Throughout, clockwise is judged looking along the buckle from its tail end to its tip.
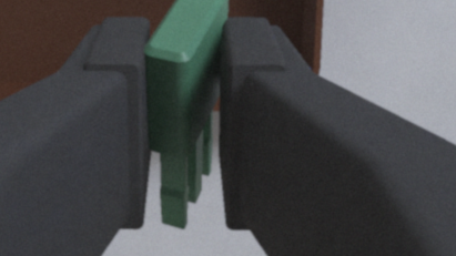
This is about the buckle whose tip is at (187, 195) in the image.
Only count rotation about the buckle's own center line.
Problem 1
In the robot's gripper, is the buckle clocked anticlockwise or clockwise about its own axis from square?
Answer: Clockwise
